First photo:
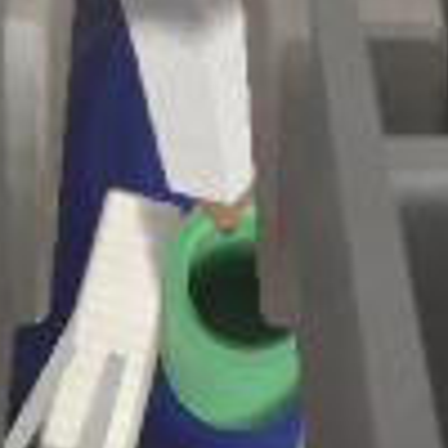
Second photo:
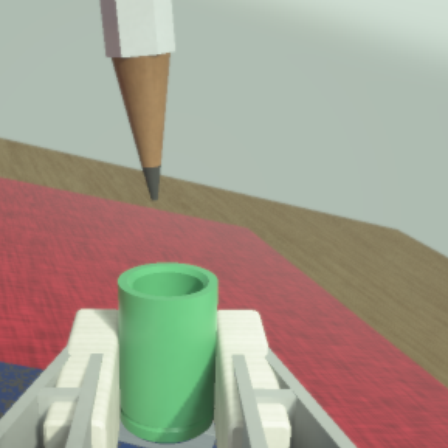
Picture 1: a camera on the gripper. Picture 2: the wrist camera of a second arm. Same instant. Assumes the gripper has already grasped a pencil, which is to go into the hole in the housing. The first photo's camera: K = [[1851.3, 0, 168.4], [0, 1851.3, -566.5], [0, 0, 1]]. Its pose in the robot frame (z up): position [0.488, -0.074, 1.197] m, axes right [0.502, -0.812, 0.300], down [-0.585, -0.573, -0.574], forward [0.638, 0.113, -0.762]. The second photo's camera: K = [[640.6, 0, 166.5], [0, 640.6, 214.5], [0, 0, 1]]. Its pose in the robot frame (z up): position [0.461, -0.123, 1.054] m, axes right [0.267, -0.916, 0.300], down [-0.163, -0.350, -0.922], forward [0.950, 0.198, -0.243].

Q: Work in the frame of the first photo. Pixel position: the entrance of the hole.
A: (247, 276)
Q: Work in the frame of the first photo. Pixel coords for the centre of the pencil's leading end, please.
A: (229, 230)
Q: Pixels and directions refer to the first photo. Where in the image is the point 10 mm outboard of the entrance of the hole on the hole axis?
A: (252, 243)
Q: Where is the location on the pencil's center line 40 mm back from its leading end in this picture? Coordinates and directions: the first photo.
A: (197, 54)
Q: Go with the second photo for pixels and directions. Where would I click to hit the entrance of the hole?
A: (167, 280)
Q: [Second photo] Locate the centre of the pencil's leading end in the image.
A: (154, 199)
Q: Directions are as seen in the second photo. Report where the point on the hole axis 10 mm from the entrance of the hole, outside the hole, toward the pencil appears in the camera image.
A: (168, 220)
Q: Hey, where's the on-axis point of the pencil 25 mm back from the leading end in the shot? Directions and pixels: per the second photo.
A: (138, 32)
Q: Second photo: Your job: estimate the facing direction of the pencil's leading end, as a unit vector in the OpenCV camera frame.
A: [0.09, 0.95, 0.29]
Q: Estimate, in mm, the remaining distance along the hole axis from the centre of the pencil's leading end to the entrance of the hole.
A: 13.5 mm
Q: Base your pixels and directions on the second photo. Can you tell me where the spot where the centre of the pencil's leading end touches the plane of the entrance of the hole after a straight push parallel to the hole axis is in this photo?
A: (154, 281)
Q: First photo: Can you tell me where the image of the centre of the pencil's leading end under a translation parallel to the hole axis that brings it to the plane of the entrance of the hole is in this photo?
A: (224, 275)
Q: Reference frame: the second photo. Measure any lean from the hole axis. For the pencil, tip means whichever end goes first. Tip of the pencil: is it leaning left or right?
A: Right.
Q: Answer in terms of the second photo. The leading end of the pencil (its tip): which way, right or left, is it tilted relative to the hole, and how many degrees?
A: Right, 5°
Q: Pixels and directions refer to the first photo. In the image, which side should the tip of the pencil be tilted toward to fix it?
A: Left
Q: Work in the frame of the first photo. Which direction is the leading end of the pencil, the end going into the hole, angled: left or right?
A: right
